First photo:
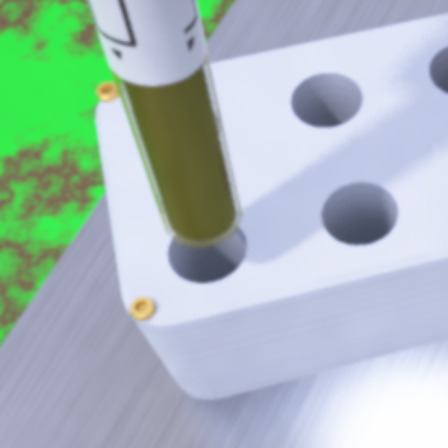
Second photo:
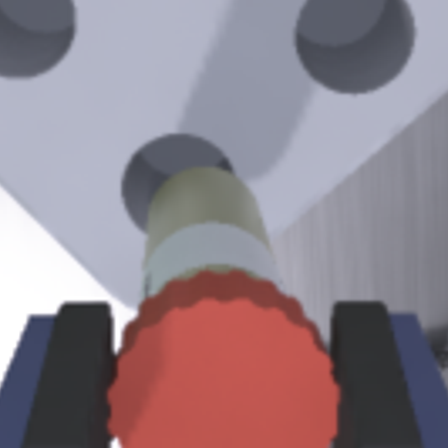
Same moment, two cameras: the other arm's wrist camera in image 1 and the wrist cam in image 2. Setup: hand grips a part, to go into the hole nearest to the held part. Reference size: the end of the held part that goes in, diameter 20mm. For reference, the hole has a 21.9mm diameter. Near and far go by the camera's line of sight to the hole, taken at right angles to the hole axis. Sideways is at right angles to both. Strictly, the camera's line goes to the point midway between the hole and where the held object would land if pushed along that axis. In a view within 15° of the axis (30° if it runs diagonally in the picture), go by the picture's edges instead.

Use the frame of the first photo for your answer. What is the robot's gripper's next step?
Swing the part's tail end 6 deg left and 3 deg to the near side, pivoting on its tip. Move the part 2 mm left and 4 mm to the far side. Then slide it straight in.

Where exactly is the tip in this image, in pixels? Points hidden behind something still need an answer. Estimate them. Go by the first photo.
[203, 219]

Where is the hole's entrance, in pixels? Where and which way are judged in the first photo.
[207, 249]

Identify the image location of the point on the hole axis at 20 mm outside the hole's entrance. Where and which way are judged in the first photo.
[187, 206]

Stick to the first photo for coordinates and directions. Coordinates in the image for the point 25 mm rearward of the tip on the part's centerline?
[184, 150]

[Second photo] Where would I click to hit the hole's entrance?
[179, 189]

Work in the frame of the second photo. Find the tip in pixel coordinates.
[204, 221]

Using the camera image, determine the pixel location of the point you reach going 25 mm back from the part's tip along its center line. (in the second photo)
[207, 250]

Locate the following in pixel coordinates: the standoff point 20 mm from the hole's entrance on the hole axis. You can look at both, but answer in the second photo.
[177, 221]

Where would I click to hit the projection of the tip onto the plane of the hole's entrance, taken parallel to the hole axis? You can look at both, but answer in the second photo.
[204, 192]

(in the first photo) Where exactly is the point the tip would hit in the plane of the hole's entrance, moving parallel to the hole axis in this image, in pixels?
[220, 257]

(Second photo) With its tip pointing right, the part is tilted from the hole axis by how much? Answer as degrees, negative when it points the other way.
-1
